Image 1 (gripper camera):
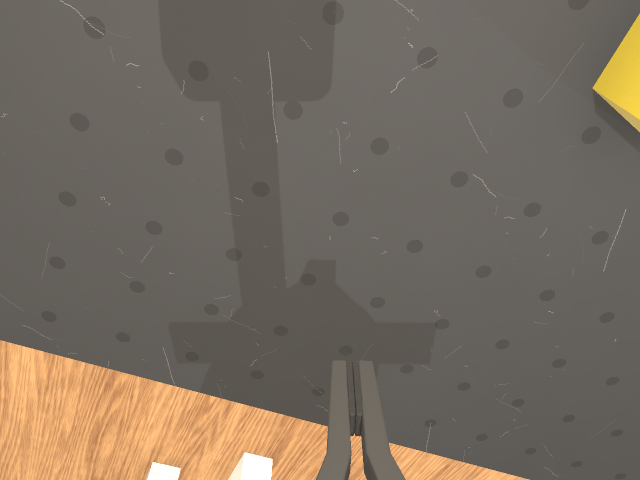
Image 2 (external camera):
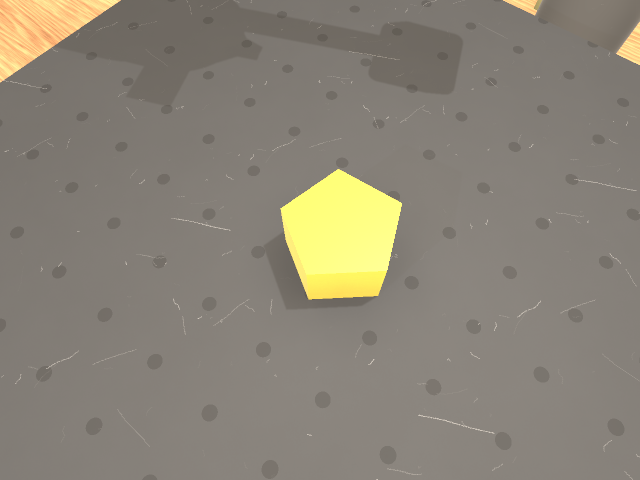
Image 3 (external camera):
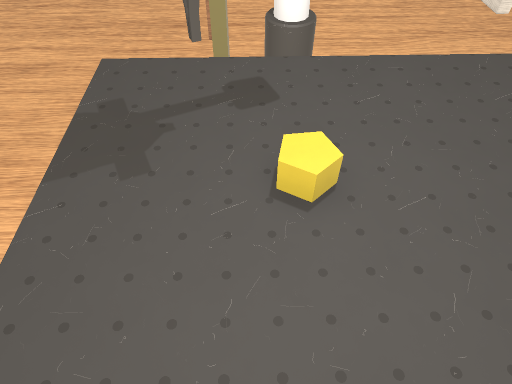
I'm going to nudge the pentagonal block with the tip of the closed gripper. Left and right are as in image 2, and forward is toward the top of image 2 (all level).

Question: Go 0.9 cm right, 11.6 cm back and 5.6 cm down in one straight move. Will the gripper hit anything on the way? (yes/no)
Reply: no
